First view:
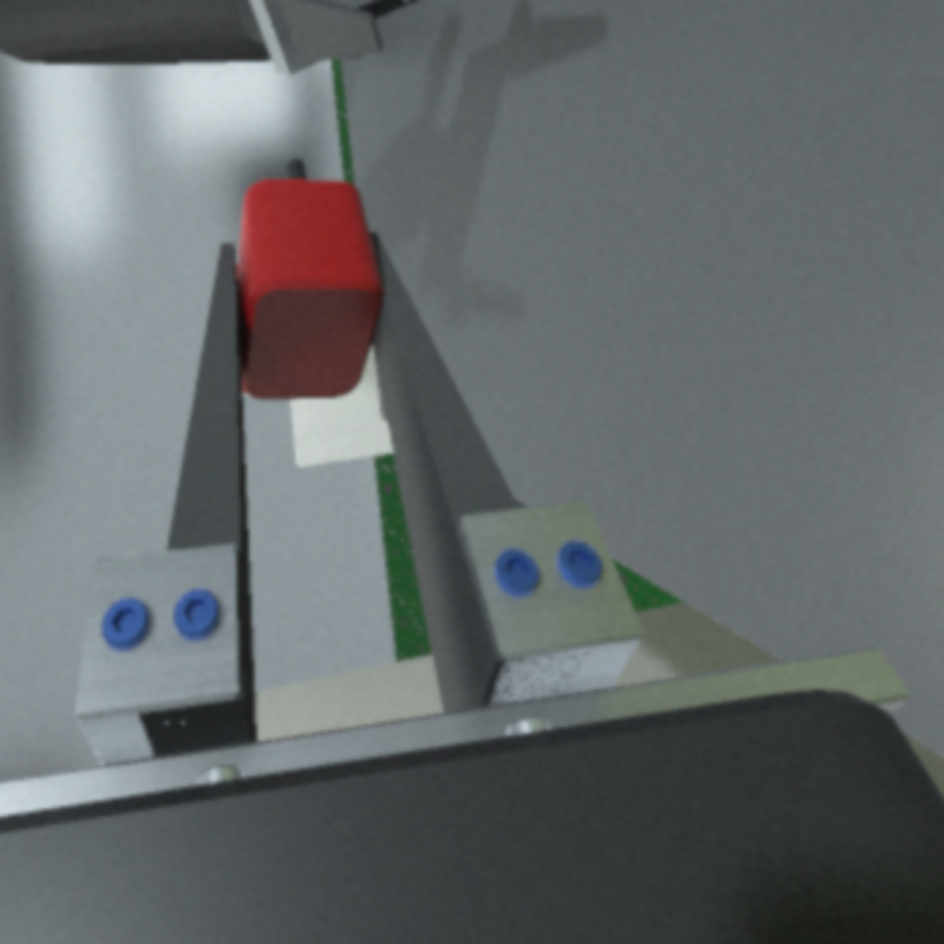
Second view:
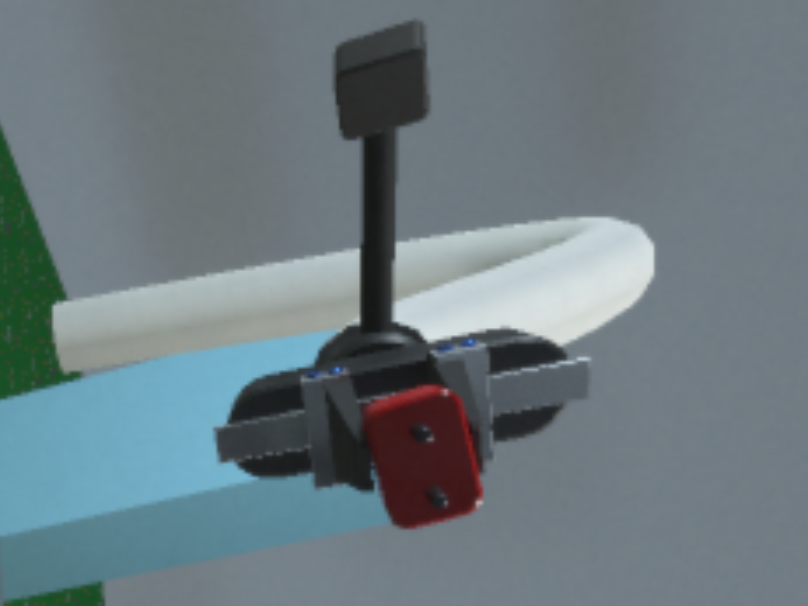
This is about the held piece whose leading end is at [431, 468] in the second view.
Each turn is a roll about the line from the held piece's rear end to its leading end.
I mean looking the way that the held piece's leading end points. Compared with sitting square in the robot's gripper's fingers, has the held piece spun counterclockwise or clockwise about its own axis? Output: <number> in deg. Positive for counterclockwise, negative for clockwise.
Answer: -7
